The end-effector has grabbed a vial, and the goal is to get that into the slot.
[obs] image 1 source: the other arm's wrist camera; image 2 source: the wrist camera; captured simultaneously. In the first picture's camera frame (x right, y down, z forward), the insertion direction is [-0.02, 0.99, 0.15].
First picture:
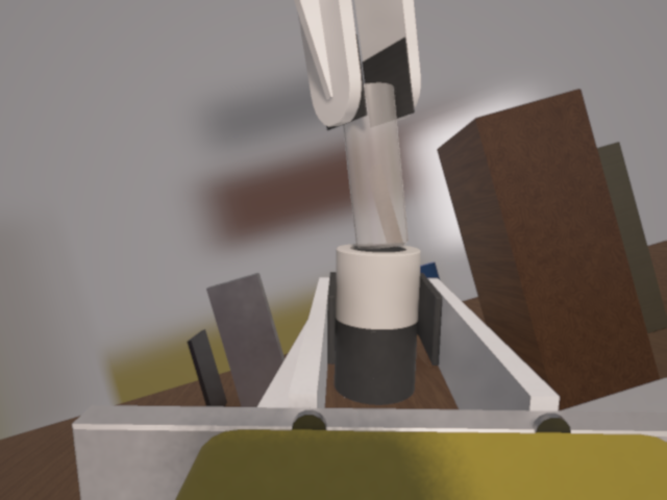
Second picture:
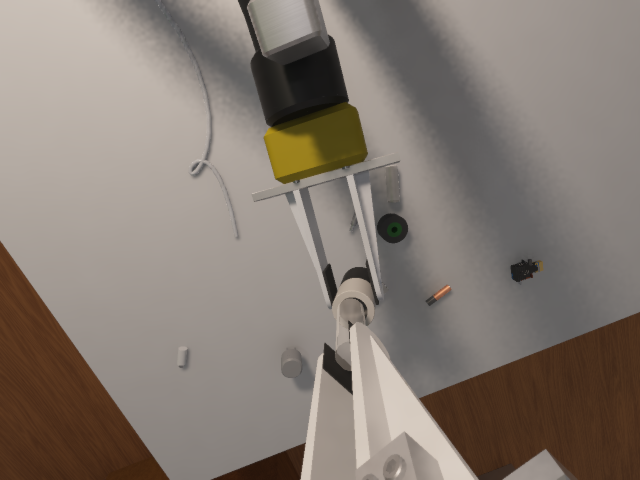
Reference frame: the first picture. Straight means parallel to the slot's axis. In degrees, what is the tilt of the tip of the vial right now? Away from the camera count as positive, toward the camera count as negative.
-2.1°

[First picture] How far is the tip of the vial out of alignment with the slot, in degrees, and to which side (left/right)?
7.6 degrees, right

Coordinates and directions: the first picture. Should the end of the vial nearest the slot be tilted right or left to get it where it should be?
left

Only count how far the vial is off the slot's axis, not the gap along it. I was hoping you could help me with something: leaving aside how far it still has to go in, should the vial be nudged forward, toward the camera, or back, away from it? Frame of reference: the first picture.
back

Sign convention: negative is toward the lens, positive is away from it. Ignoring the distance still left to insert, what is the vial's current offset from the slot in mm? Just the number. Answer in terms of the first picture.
-1
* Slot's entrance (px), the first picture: (378, 248)
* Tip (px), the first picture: (382, 245)
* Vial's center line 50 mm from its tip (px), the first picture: (366, 93)
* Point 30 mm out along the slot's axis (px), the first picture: (380, 158)
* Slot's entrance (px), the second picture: (353, 310)
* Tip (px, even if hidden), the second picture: (350, 309)
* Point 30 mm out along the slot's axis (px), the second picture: (347, 334)
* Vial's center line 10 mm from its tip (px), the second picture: (350, 317)
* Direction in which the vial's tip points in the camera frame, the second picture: [0.07, -0.25, 0.96]
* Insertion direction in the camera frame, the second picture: [0.21, -0.24, 0.95]
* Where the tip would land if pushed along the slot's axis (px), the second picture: (350, 309)
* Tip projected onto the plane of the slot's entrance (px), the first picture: (382, 249)
